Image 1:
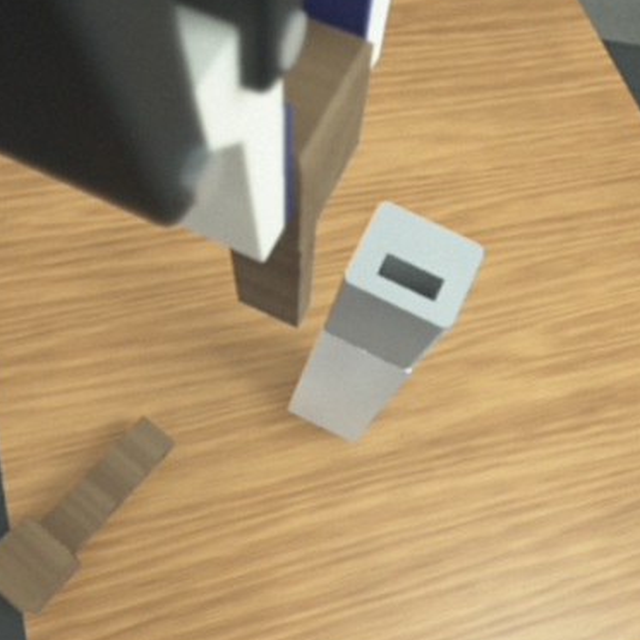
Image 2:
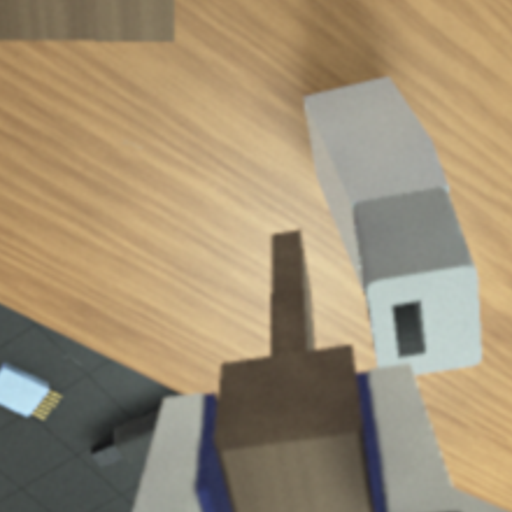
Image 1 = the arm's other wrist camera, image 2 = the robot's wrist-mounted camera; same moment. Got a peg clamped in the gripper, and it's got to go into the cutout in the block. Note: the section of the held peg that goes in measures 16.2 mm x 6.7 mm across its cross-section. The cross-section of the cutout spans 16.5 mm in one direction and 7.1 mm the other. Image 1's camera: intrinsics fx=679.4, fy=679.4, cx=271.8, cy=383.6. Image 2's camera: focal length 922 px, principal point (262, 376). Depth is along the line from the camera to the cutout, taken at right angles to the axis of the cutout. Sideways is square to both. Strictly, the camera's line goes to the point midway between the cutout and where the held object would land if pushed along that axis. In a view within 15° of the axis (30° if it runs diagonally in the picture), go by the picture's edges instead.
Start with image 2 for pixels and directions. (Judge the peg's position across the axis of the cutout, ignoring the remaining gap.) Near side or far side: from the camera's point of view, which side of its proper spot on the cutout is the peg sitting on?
Near side
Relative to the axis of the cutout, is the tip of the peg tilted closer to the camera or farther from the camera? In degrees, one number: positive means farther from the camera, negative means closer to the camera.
5
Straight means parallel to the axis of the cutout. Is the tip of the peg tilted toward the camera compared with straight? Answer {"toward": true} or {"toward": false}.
{"toward": false}
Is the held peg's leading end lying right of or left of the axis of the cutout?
Left
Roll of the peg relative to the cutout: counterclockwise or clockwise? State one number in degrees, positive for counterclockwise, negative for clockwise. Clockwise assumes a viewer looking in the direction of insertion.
-1
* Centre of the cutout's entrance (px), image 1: (410, 277)
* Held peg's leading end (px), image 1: (273, 303)
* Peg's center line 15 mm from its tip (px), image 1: (272, 276)
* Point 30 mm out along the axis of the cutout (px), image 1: (447, 220)
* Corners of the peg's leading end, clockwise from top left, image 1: (250, 278), (309, 305), (297, 328), (238, 301)
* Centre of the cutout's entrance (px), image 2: (409, 329)
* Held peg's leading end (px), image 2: (291, 263)
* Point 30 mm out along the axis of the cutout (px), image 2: (428, 410)
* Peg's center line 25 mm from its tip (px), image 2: (293, 320)
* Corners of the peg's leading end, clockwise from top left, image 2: (270, 233), (300, 229), (311, 292), (282, 297)
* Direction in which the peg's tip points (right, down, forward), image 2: [0.01, -0.56, 0.83]
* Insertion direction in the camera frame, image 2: [-0.01, -0.63, 0.78]
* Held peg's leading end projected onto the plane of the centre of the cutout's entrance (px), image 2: (290, 252)
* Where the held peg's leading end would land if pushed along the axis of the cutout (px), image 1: (272, 310)
